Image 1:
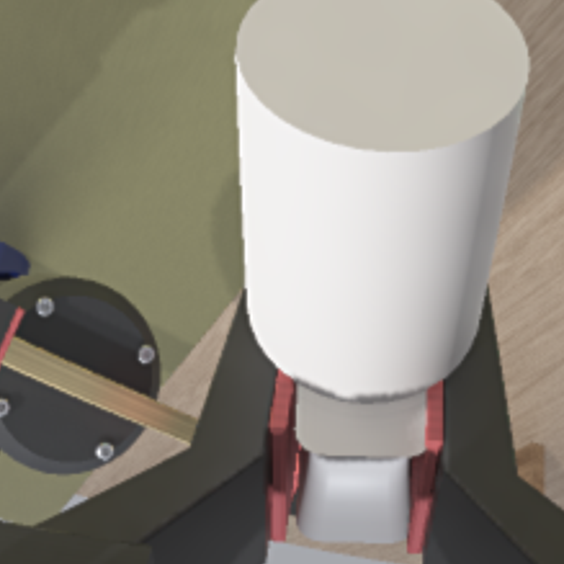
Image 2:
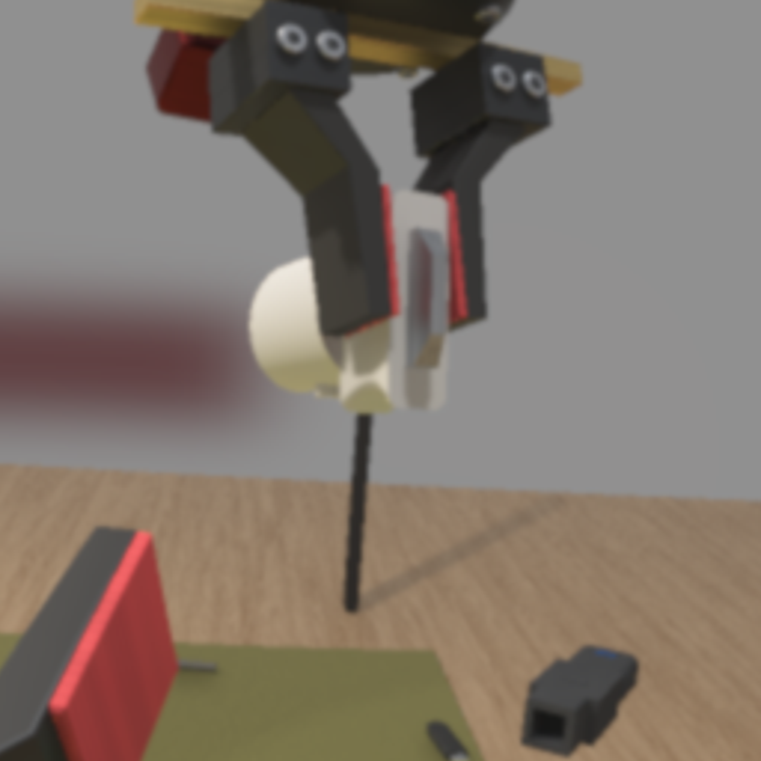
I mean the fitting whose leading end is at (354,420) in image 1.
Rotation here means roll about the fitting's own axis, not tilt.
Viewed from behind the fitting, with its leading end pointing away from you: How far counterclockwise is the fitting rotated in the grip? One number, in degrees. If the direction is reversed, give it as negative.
4
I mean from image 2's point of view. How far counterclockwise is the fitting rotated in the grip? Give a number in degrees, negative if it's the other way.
-4
